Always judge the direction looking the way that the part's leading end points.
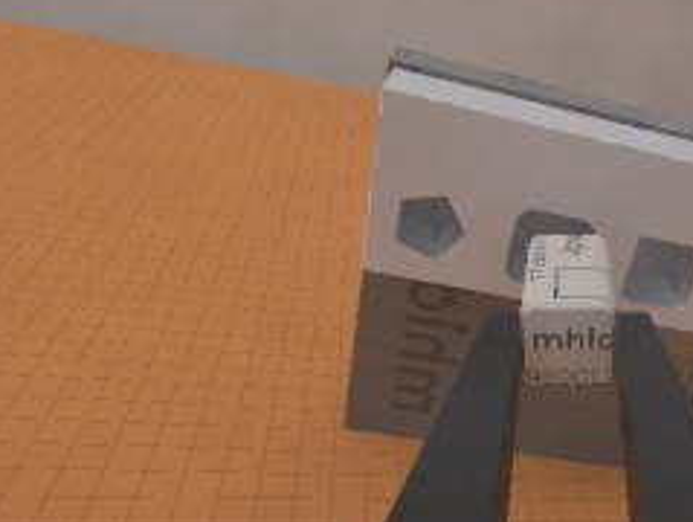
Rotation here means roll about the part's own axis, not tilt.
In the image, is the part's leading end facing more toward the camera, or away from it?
away

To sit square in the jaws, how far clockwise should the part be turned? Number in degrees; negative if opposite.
0
